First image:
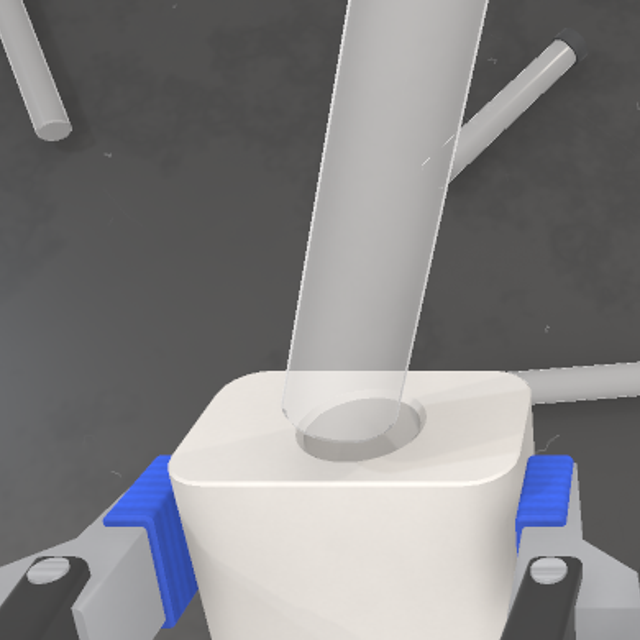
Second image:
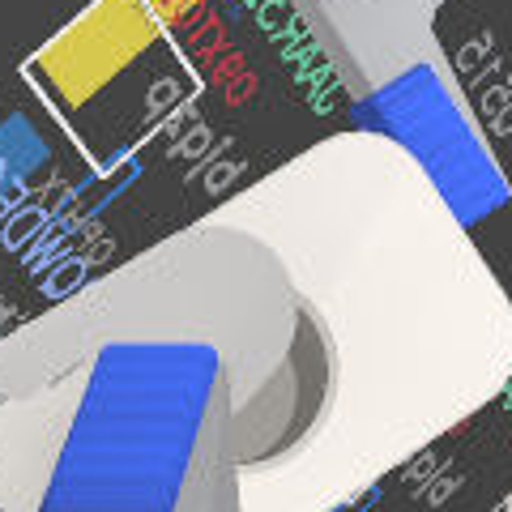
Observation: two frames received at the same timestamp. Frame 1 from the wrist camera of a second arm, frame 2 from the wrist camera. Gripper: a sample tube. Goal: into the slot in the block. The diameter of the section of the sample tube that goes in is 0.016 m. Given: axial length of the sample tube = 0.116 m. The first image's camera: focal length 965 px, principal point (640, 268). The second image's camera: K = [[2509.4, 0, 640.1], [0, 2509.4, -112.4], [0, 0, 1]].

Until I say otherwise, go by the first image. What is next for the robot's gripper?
Swing the sample tube's back end 16 deg left, pivoting on its tip. Shift the sample tube 2.9 mm right and 5.5 mm to the far side. Then push it straight in.
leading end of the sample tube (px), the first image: (339, 413)
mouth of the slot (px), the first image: (362, 423)
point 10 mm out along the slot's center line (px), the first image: (353, 366)
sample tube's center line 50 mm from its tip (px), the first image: (405, 73)
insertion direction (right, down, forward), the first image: [0.00, 0.90, 0.43]
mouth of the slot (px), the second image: (238, 373)
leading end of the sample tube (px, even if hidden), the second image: (213, 310)
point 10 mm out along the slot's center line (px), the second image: (242, 369)
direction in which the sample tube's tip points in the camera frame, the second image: [0.00, 0.02, 1.00]
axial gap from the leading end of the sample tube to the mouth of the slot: 5.9 mm
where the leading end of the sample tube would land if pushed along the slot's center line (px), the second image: (211, 313)
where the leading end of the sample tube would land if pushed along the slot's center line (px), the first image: (344, 447)
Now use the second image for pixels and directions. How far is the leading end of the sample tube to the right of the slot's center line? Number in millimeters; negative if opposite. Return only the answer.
-2.7
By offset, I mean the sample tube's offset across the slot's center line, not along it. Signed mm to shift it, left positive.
-2.7 mm
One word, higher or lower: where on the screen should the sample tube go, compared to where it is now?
lower
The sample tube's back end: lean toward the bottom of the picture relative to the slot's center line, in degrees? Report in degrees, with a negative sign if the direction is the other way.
+12
